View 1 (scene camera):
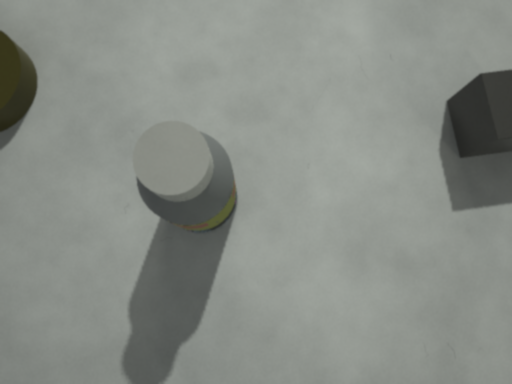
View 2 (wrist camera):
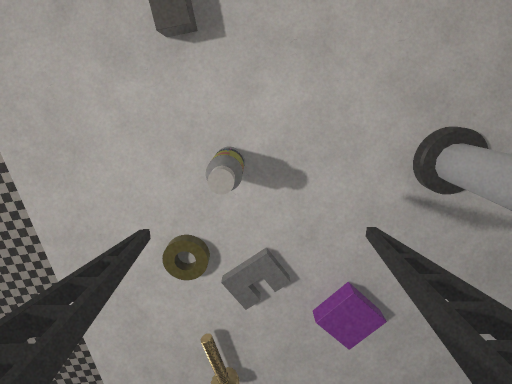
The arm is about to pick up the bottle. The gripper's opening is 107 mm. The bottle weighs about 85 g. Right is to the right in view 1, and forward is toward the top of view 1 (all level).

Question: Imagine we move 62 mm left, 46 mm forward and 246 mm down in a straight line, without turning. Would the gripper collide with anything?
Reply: No
